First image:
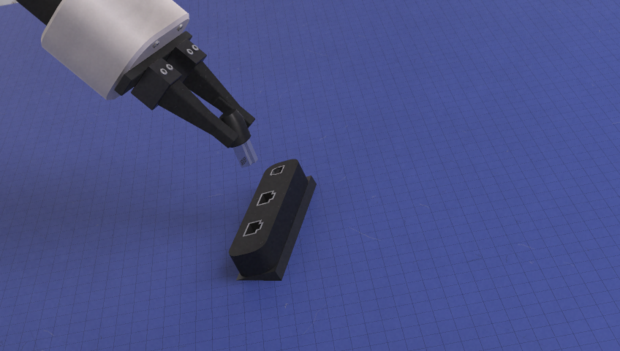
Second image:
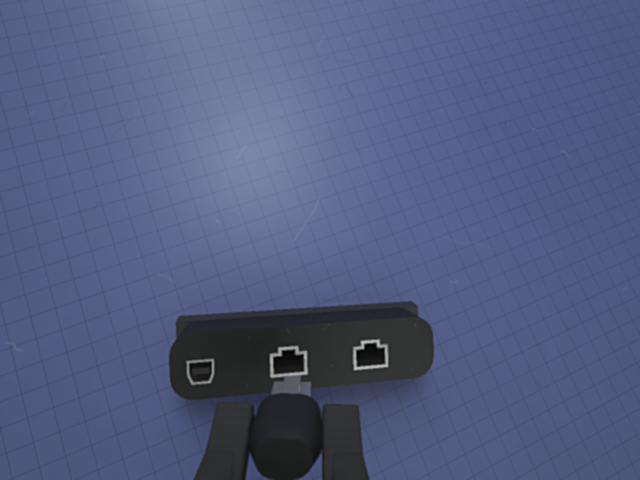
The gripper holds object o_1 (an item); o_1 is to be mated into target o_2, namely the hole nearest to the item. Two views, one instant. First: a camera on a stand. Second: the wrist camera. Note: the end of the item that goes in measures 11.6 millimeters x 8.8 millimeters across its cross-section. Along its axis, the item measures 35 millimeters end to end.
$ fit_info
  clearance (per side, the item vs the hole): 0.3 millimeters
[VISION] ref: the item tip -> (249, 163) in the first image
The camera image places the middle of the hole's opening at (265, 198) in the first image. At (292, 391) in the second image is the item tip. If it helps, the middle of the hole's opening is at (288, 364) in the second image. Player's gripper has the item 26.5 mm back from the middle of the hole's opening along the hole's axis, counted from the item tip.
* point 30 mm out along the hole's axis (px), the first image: (245, 159)
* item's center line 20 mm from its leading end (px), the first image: (237, 134)
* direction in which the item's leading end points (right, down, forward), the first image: [0.36, 0.88, 0.30]
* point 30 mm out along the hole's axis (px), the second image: (296, 399)
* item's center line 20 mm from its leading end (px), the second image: (288, 424)
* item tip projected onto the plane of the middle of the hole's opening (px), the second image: (286, 361)
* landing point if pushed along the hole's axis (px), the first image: (267, 197)

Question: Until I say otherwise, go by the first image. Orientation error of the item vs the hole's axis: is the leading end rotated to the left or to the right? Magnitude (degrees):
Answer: 4° left

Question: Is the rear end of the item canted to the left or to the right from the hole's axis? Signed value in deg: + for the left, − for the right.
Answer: -4

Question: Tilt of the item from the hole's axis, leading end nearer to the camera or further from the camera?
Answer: nearer

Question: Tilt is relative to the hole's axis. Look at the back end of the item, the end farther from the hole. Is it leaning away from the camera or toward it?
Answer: Away
